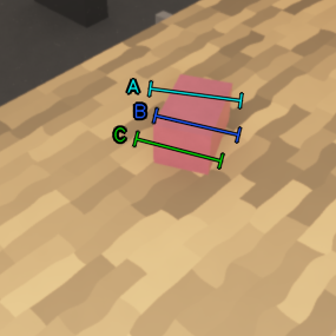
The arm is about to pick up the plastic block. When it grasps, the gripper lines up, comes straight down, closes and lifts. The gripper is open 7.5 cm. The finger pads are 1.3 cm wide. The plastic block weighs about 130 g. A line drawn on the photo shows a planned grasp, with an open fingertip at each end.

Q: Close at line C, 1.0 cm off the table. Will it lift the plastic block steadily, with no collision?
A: Yes.
